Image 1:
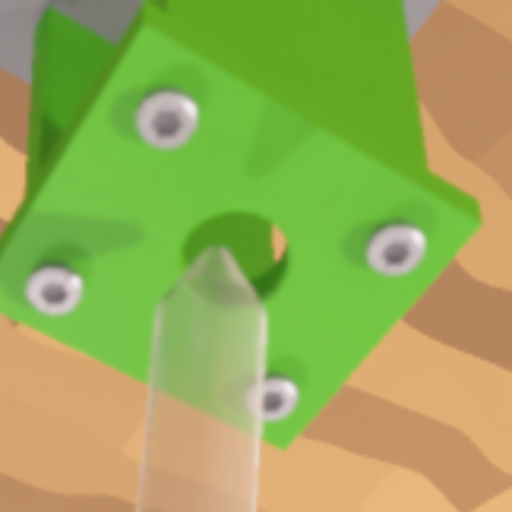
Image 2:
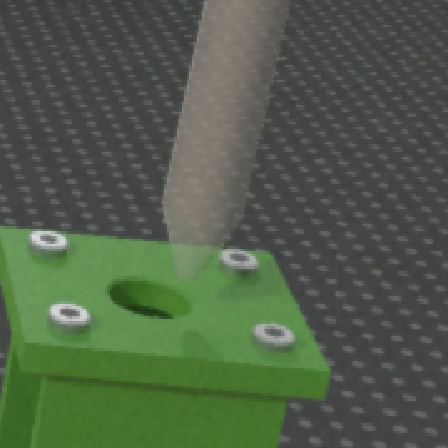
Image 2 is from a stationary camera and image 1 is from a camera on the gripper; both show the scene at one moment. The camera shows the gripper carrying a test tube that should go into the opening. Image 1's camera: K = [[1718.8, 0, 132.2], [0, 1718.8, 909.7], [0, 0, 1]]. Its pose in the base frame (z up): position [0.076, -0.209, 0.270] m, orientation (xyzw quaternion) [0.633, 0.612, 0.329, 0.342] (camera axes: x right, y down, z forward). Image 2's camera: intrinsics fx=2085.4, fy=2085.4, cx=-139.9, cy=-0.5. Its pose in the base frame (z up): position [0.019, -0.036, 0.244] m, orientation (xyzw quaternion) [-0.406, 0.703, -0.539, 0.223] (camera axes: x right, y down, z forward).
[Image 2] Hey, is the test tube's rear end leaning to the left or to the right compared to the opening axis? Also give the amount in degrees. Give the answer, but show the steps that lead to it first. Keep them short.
Leading end at x=187, y=276
30 mm back along its center line: x=240, y=33
If it were straight, that would be at x=233, y=38
The difference has a component of 6.0 px to the right
At about 8.97 px/mm, that's 6.0 / 8.97 = 0.7 mm
Its rear end leans asin(0.7 / 30) = 1° that way, so its leading end points to the left
Answer: right, 1 deg
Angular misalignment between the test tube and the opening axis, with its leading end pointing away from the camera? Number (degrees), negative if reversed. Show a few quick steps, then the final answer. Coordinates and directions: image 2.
Leading end at x=187, y=276
30 mm back along its center line: x=240, y=33
If it were straight, that would be at x=233, y=38
The difference has a component of 6.4 px further from the camera
At about 2.72 px/mm, that's 6.4 / 2.72 = 2.4 mm
Its rear end leans asin(2.4 / 30) = 5° that way, so its leading end points nearer to the camera
Answer: -5
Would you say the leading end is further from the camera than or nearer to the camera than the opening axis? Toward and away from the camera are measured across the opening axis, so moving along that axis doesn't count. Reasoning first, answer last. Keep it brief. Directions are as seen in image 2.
Image 2: leading end at x=187, y=276, opening at x=150, y=297
Image 1: leading end at x=215, y=257, opening at x=234, y=262
Let g be the gap along the axis, d the offset away from image 2's camera, and s the offset to the right in image 2
s ≈ 3.8 mm
In image 2 it looks 3.2 mm out along the axis: 0.9 g + 0.43 d = 3.2
In image 1 it looks -1.6 mm across the axis (right is positive): -0.77 d - 0.63 s = -1.6
Solving: g = 4.0 mm, d = -1.0 mm
Answer: nearer
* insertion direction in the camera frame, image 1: [0.00, -0.84, 0.55]
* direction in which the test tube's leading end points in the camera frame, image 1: [0.08, -0.85, 0.52]
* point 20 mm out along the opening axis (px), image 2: x=179, y=142
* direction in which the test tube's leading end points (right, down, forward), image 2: [-0.16, 0.95, 0.25]
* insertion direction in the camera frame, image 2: [-0.12, 0.94, 0.32]
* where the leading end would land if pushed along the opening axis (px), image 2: x=181, y=307
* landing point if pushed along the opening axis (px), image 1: x=214, y=228
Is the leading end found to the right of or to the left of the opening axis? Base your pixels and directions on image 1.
left
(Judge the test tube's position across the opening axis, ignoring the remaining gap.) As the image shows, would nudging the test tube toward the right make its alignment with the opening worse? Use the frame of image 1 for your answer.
No
